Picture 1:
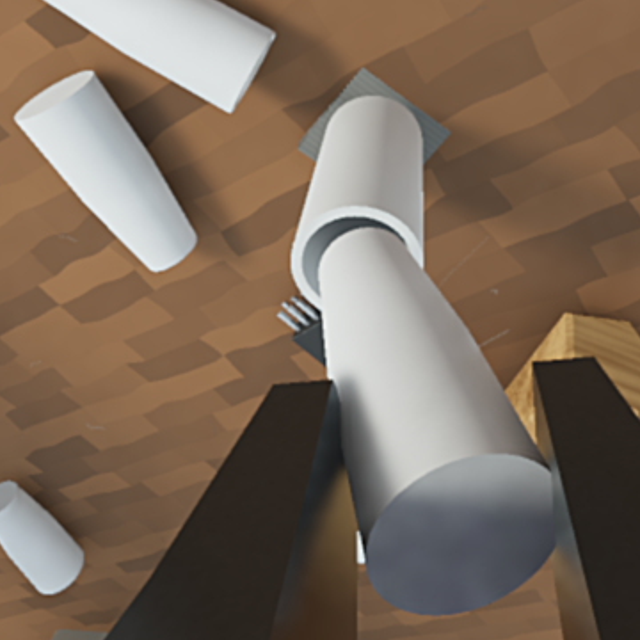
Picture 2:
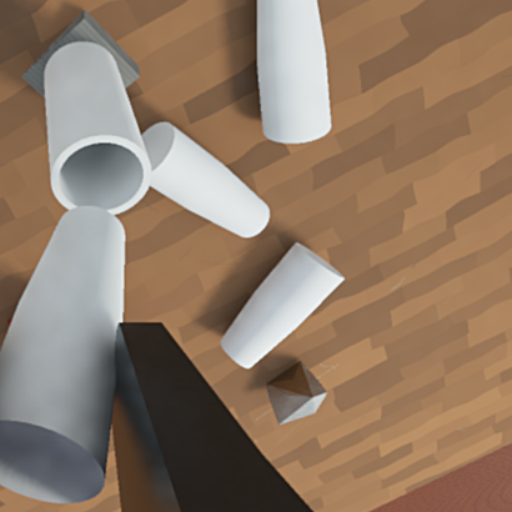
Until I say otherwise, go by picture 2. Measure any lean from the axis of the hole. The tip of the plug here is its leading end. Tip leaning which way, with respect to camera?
Away from the camera.
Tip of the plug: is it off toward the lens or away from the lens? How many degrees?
Away from the lens, 3.3°
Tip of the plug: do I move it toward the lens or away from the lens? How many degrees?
Toward the lens, 3.3°
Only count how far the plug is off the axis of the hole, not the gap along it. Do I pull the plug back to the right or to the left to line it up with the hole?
right
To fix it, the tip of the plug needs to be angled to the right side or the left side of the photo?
It needs to be angled to the left side.
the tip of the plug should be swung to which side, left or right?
left
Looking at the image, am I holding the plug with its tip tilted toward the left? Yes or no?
No
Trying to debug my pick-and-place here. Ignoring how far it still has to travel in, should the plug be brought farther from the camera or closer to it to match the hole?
Closer
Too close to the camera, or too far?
Too far.
